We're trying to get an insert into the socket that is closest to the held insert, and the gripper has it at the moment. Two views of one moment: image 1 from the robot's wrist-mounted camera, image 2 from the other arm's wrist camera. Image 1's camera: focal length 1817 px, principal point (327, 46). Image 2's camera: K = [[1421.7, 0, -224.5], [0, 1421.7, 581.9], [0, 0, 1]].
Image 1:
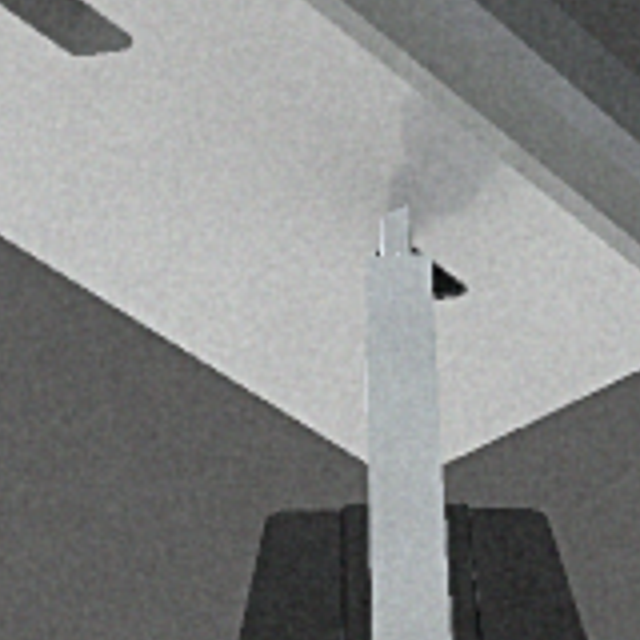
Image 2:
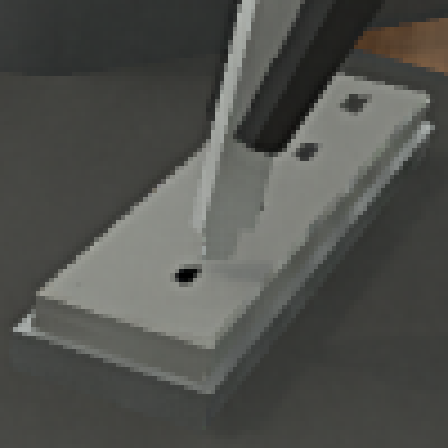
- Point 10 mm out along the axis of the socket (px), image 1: (422, 385)
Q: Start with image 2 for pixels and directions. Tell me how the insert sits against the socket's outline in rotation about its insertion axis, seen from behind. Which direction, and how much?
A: Clockwise, 41 degrees
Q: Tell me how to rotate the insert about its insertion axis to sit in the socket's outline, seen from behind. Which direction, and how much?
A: Counterclockwise, 41 degrees
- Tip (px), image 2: (214, 257)
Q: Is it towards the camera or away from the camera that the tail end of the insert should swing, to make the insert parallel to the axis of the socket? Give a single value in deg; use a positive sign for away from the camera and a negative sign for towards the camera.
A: -1
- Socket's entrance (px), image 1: (416, 273)
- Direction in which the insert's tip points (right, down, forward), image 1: [0.00, -0.69, 0.72]
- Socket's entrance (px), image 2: (186, 274)
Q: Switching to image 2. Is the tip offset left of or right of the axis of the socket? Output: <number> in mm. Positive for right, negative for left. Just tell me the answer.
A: 4.4
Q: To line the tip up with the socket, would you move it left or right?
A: Left
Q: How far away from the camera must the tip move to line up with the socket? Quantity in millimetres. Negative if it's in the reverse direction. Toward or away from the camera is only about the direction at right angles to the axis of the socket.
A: -5.0
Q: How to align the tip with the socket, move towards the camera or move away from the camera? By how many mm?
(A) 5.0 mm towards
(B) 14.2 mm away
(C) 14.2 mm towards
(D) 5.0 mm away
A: A
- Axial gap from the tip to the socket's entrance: 1.9 mm
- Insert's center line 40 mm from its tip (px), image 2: (267, 45)
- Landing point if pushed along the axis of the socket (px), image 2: (212, 266)
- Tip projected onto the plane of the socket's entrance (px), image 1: (394, 217)
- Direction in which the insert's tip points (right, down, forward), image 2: [-0.03, 0.78, 0.63]
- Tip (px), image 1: (394, 238)
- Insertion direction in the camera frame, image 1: [-0.01, -0.70, 0.71]
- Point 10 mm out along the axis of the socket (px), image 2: (197, 225)
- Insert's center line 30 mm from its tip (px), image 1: (408, 629)
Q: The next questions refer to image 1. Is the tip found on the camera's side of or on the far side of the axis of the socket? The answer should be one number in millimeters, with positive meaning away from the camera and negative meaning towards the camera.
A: -6.5
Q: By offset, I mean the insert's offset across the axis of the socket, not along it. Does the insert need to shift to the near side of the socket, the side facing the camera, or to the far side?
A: far
